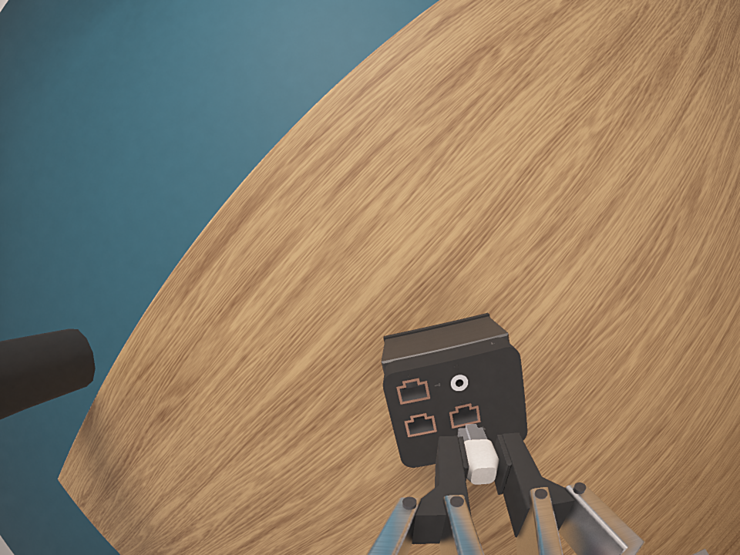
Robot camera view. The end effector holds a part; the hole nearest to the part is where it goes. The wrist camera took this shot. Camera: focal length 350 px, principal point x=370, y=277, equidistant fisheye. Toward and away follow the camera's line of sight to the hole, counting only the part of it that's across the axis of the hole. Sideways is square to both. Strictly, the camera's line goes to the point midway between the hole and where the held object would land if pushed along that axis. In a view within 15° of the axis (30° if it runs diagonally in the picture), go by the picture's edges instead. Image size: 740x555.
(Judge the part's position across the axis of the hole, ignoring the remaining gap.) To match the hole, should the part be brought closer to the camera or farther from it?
Closer

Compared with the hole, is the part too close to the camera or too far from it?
Too far

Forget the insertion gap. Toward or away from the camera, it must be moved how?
Toward the camera

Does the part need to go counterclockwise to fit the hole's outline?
Yes
